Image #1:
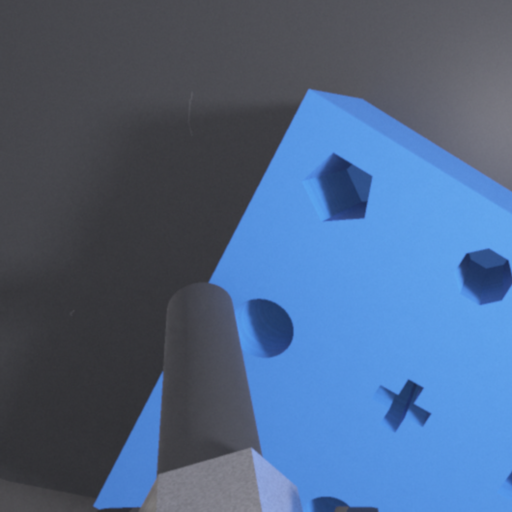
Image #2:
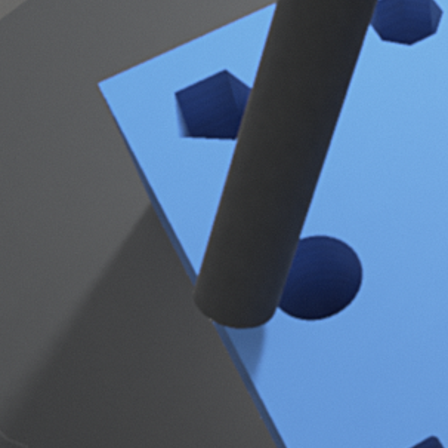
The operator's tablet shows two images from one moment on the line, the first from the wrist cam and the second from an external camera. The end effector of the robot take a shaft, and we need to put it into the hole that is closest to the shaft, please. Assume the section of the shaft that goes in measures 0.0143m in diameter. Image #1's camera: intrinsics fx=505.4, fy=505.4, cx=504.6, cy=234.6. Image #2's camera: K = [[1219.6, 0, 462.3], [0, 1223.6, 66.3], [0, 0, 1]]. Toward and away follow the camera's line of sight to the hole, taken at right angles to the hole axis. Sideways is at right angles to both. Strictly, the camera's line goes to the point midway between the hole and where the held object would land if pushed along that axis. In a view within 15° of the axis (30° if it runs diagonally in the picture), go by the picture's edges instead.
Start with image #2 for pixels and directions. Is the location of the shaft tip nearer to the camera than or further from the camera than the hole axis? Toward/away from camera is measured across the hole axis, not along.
nearer
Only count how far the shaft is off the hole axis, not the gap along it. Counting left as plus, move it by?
-15 mm
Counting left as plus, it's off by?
15 mm
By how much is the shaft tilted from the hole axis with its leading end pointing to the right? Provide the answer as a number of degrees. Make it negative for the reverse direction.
-28
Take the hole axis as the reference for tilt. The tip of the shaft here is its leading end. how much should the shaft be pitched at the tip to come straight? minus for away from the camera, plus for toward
-17°
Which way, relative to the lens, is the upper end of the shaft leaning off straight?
Away from the lens
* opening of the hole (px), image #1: (262, 328)
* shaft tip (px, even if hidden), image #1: (201, 307)
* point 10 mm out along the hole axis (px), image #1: (242, 344)
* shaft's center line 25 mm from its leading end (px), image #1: (204, 354)
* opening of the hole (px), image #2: (315, 277)
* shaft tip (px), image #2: (233, 304)
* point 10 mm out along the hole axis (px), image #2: (307, 248)
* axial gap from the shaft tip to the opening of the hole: 5 mm
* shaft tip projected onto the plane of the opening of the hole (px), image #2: (239, 317)
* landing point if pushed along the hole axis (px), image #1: (212, 300)
